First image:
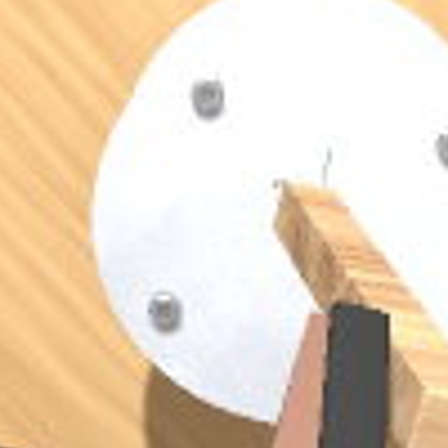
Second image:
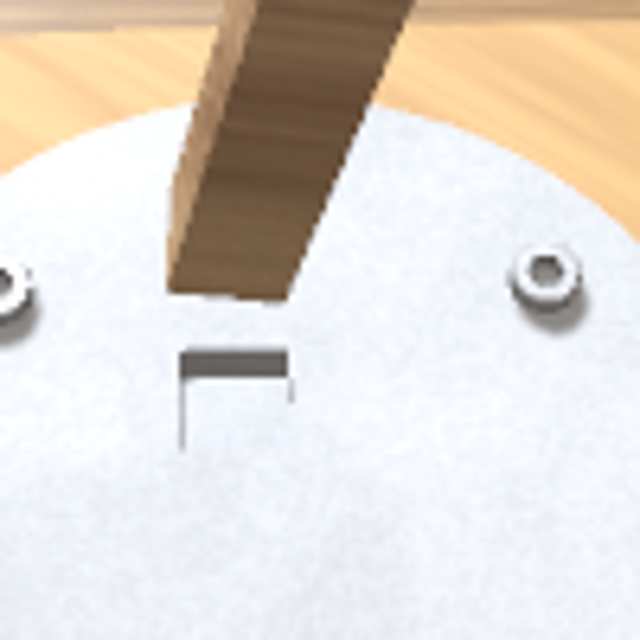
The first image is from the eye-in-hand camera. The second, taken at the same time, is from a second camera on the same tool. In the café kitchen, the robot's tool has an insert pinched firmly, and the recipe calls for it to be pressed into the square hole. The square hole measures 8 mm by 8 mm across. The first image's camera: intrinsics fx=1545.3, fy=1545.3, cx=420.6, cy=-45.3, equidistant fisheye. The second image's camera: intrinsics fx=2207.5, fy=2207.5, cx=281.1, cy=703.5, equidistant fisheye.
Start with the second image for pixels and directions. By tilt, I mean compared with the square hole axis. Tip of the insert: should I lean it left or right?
Right.
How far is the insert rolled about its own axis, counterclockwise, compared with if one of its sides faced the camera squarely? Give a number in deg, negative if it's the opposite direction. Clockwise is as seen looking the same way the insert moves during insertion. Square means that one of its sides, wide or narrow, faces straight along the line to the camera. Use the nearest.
15
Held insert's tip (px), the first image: (302, 207)
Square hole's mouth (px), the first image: (301, 169)
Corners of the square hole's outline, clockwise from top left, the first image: (282, 140), (331, 150), (321, 197), (272, 188)
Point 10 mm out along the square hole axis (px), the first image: (302, 185)
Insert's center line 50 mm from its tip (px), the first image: (387, 335)
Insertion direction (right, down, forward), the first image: [-0.08, -0.11, 0.99]
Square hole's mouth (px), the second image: (234, 398)
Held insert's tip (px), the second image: (225, 248)
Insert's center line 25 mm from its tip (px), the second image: (306, 23)
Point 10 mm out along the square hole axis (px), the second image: (230, 337)
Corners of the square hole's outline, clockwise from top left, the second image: (178, 350), (288, 347), (291, 448), (179, 451)
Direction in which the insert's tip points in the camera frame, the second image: [-0.19, 0.30, 0.94]
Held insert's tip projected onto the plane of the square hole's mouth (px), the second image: (234, 398)
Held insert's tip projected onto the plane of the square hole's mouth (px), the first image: (301, 169)
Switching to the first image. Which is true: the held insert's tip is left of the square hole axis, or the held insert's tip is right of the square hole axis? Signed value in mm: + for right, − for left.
0.0
